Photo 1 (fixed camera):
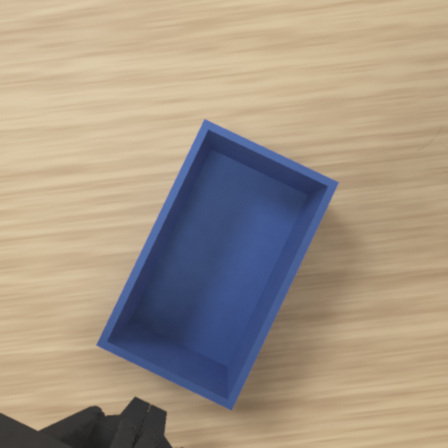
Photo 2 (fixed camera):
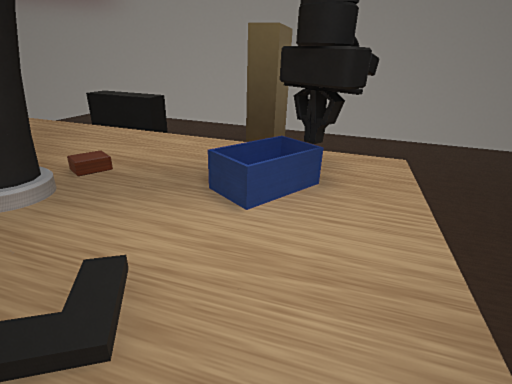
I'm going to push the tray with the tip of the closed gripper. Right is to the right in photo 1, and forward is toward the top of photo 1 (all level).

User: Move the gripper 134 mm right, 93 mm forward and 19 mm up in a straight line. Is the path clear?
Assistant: No.
